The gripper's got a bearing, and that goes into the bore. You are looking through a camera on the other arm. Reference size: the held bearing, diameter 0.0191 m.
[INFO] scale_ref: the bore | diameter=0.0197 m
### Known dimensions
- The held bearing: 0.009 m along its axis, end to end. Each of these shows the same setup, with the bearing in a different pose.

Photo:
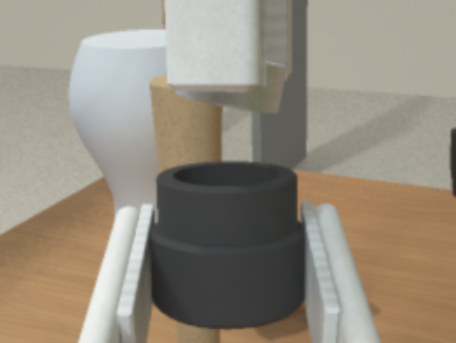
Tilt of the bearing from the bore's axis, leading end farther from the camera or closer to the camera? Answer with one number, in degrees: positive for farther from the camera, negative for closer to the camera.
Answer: 0
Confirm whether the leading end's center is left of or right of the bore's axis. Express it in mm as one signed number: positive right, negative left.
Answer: 0
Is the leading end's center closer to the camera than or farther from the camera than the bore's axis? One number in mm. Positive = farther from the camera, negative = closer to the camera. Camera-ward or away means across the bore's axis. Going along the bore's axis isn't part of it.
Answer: 2
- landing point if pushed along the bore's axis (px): (227, 171)
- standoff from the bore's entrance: 13 mm

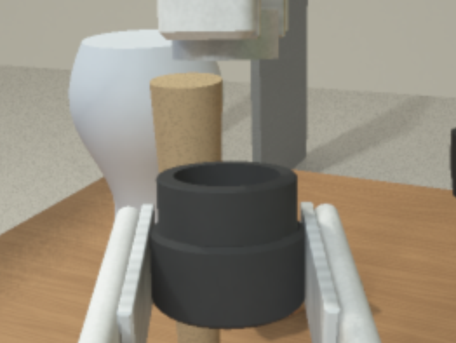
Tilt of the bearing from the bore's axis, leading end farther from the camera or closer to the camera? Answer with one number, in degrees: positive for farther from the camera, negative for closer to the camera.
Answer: 0
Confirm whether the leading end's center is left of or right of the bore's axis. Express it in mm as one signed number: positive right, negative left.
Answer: 0
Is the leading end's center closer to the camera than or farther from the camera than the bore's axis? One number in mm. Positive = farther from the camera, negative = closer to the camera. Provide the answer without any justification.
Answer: 0
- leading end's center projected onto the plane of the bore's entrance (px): (226, 174)
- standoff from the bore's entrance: 21 mm

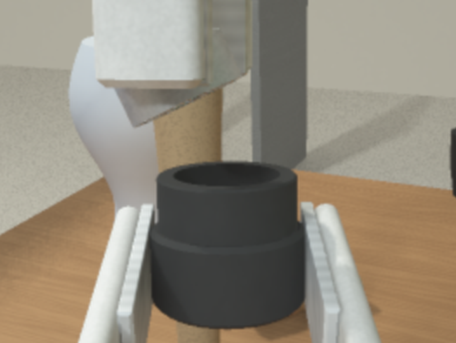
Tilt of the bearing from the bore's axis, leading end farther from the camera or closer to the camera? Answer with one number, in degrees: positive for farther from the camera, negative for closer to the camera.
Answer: -7
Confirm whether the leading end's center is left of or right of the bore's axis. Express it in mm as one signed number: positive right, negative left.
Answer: -6
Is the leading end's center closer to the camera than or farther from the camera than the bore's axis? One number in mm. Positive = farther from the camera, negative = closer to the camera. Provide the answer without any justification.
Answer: -14
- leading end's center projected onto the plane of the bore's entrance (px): (190, 193)
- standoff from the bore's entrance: 15 mm

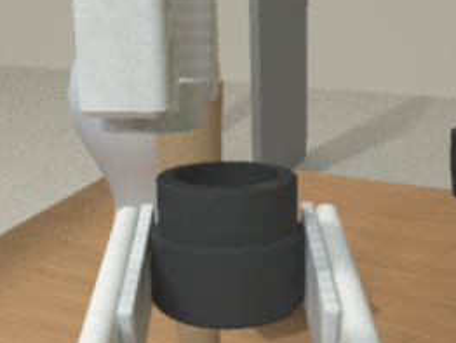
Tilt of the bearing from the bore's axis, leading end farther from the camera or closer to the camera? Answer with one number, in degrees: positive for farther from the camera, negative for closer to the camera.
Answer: 0
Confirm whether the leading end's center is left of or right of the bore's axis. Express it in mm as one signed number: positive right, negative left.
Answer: -13
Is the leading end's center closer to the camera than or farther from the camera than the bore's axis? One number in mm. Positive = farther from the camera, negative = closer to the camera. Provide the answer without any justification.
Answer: 3
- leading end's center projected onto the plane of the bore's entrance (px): (154, 172)
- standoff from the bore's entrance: 9 mm

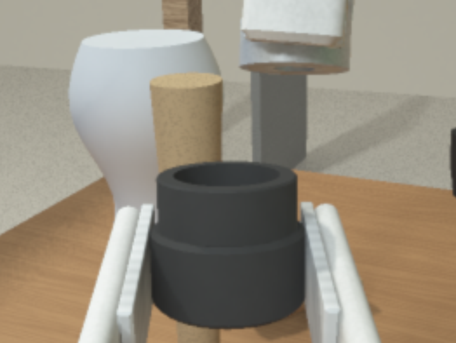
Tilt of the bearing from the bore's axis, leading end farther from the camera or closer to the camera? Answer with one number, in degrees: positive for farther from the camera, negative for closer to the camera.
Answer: -10
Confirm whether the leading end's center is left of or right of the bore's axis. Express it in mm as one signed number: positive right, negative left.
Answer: 12
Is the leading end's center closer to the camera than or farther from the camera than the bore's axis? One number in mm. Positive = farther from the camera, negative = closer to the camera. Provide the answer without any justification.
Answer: -3
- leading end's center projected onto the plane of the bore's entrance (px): (293, 177)
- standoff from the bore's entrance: 19 mm
